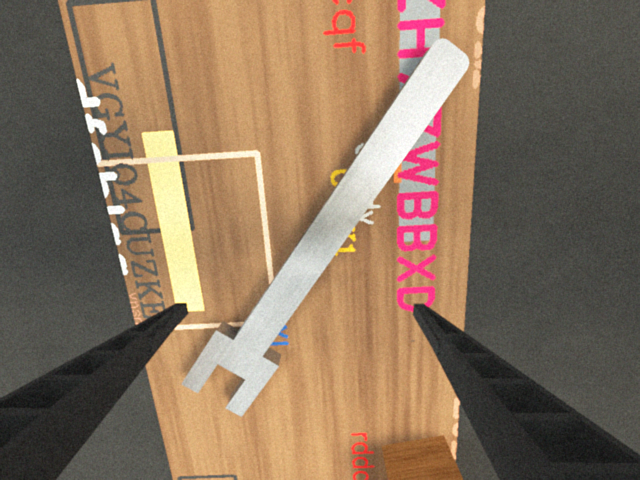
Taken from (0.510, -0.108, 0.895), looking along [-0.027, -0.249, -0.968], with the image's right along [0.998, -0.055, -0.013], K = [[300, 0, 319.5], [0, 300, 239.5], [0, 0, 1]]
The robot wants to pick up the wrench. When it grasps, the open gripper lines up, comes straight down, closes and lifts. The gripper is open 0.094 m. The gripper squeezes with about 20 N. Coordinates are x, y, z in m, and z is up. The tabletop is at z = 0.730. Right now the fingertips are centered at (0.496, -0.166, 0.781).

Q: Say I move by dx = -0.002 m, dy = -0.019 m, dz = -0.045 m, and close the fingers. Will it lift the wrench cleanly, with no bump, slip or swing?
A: No.

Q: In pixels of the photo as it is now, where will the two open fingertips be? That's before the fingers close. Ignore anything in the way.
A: (224, 302) and (386, 302)

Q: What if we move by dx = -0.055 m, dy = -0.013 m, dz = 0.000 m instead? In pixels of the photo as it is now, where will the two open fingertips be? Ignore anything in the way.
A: (68, 340) and (284, 342)

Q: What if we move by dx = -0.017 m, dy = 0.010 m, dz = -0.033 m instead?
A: (179, 261) and (361, 262)
